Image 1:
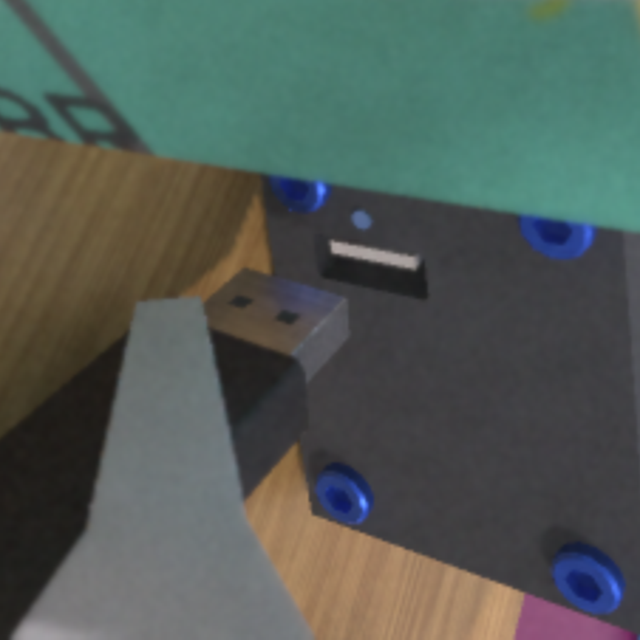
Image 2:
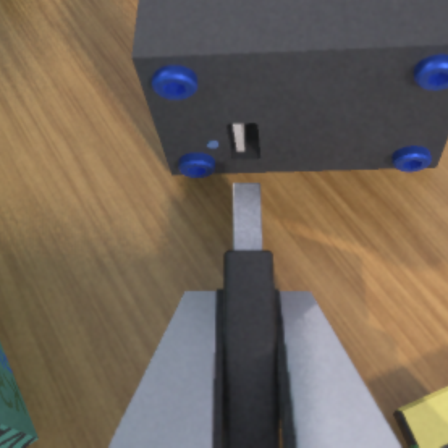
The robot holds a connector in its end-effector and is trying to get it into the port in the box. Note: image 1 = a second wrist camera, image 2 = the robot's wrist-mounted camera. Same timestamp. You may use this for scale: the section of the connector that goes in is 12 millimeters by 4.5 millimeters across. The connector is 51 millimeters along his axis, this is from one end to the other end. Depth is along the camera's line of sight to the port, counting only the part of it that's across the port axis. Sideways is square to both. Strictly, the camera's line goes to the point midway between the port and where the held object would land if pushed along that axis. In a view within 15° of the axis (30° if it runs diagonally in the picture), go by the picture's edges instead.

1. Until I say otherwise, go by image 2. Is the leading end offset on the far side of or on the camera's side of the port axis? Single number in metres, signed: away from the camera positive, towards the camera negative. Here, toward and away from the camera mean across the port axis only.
0.004

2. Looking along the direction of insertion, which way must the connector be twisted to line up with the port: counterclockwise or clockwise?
counterclockwise

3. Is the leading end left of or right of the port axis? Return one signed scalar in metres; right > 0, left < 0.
0.000
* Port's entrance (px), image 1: [369, 266]
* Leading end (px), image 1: [295, 300]
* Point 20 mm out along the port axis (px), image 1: [266, 370]
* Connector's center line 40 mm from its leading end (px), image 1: [19, 569]
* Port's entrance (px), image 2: [244, 142]
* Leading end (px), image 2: [246, 197]
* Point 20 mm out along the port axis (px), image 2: [244, 255]
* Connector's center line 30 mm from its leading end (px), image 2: [249, 392]
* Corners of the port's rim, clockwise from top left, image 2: [225, 124], [257, 123], [261, 158], [231, 159]
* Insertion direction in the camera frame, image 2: [0.01, -0.81, 0.58]
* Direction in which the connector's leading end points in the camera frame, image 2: [0.00, -0.81, 0.59]
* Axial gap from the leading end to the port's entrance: 0.009 m
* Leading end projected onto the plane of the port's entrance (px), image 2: [245, 152]
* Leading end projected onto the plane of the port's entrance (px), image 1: [337, 260]
